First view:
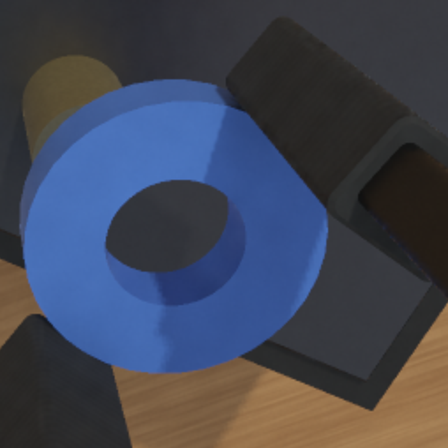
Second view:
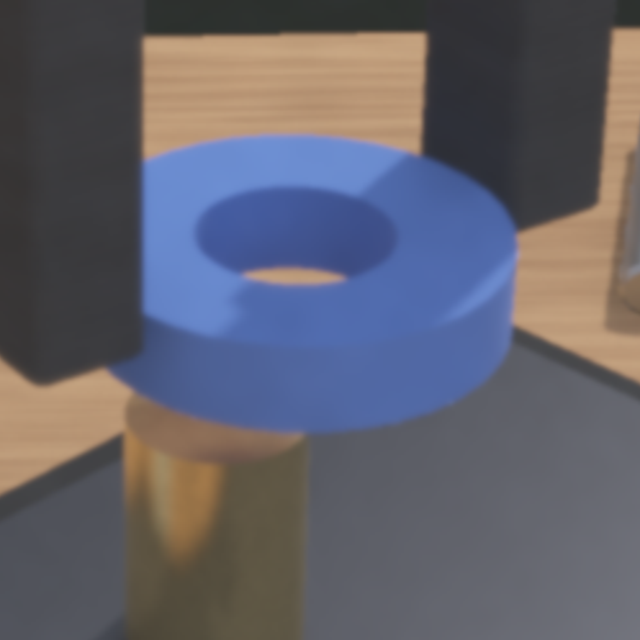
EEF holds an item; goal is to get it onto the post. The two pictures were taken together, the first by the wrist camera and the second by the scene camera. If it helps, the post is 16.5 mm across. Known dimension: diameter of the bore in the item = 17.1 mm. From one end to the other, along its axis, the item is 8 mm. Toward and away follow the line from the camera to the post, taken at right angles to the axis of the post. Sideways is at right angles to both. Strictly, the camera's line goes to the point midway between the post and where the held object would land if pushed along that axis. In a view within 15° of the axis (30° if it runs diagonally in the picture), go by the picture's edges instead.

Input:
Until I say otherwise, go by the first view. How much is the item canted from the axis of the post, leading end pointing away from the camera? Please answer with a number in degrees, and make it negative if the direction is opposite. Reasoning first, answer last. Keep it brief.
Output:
If it were straight, the item would be seen about 28° from end-on
It's seen about 28° from end-on
Its rear end leans 28 - 28 = 0°
So: 0
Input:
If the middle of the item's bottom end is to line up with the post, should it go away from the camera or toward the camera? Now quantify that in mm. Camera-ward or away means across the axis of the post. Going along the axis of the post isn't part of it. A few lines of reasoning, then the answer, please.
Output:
The first view: leading end at (162, 214), post at (91, 159)
The second view: leading end at (292, 318), post at (216, 413)
Let g be the gap along the axis, d the offset away from the first view's camera, and s the offset to the right in the first view
s ≈ 6.1 mm
In the first view it looks 9.4 mm out along the axis: 0.4 g + 0.92 d - 0.05 s = 9.4
In the second view it looks 8.3 mm out along the axis: 0.85 g - 0.53 d + 0.03 s = 8.3
Solving: g = 12.7 mm, d = 5.0 mm
So: 5.0 mm toward
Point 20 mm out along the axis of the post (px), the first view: (112, 222)
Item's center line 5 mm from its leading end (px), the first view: (170, 231)
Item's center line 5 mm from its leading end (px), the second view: (294, 267)
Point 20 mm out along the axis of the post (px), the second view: (219, 215)
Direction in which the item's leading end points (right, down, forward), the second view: [0.04, 0.88, 0.47]
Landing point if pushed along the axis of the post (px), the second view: (289, 443)
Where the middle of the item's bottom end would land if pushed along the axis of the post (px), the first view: (144, 175)
